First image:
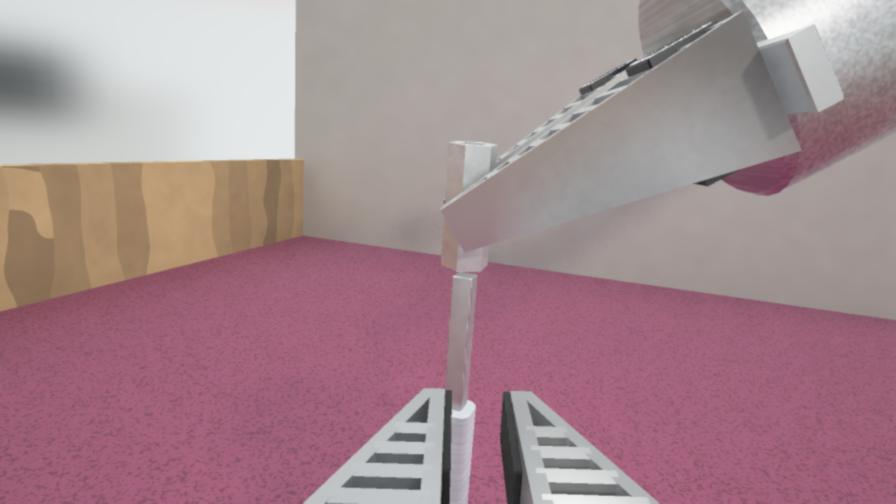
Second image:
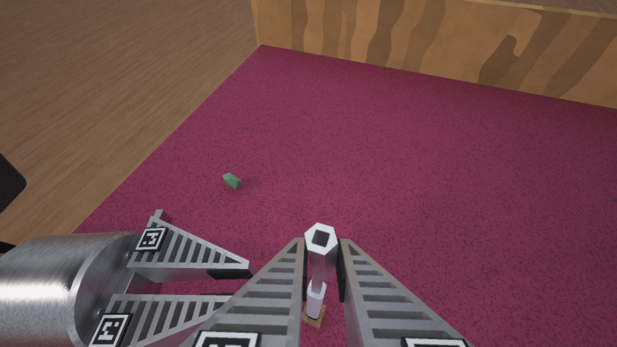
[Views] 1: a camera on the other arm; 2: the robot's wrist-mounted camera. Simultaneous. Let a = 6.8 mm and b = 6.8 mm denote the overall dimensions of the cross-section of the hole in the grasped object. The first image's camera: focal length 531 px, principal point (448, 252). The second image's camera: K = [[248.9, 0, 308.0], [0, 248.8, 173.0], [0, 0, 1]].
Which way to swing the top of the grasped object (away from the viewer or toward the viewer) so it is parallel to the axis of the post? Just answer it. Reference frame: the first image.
away

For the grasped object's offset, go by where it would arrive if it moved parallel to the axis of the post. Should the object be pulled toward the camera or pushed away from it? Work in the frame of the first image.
pulled
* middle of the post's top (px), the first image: (465, 275)
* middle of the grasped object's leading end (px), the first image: (464, 265)
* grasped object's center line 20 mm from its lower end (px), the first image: (468, 203)
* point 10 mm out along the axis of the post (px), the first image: (467, 243)
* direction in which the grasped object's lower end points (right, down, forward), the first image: [-0.06, 0.96, 0.28]
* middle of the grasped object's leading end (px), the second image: (322, 266)
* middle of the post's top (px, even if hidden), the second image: (319, 268)
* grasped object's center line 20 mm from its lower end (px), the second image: (321, 253)
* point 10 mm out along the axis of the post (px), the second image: (320, 262)
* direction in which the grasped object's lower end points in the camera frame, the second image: [0.07, 0.61, 0.79]
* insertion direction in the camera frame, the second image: [-0.01, 0.61, 0.79]
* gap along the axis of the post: 2.6 mm
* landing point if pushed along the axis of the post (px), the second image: (322, 267)
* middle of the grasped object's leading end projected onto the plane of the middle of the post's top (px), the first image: (463, 273)
